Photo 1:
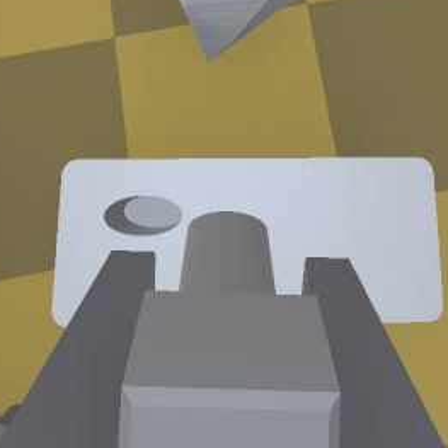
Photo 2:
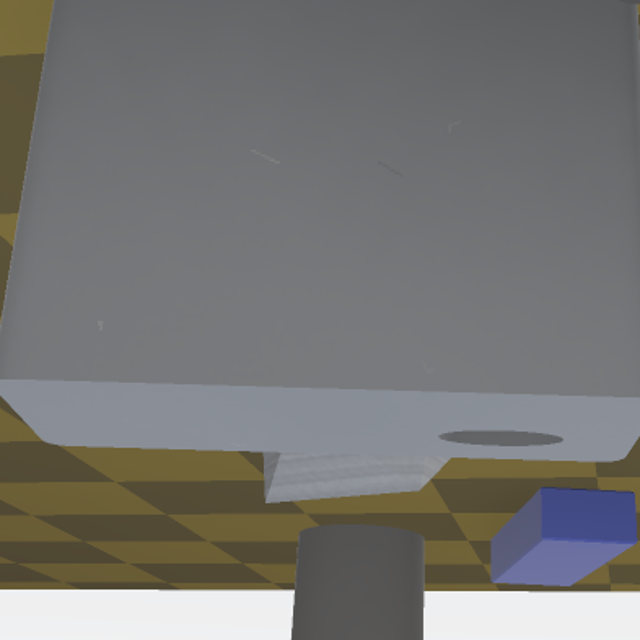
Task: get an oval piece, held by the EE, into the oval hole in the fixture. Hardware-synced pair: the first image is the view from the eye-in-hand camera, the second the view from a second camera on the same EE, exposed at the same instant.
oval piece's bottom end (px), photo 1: (227, 230)
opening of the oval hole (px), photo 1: (143, 215)
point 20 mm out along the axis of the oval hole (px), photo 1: (133, 219)
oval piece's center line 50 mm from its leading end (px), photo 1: (226, 371)
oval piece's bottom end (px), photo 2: (361, 536)
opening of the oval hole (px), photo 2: (500, 438)
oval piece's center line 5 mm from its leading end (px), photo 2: (359, 583)
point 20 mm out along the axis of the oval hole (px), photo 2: (501, 632)
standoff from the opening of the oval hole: 0.011 m
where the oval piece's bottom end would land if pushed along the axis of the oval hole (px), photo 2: (365, 429)
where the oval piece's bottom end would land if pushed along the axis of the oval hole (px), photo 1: (227, 227)
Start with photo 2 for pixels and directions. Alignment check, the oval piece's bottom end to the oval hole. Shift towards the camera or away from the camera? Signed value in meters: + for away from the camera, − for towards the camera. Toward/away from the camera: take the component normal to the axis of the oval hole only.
0.002
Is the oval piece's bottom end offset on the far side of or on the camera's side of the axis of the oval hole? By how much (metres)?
camera's side, 0.002 m
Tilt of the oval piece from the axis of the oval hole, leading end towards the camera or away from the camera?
away
